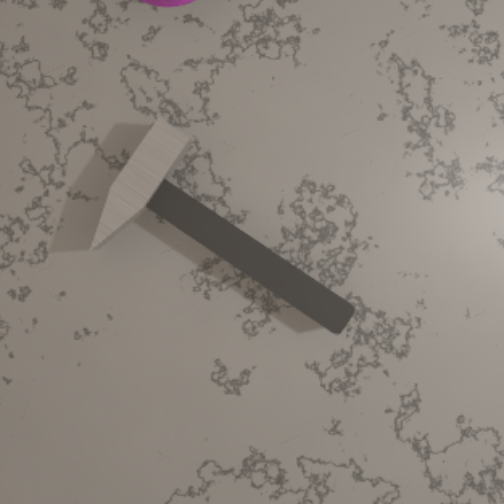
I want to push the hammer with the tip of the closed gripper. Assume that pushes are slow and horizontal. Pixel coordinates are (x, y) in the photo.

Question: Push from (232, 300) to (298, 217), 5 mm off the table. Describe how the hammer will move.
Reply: It slides, and turns counterclockwise by about 35° (seen from above).
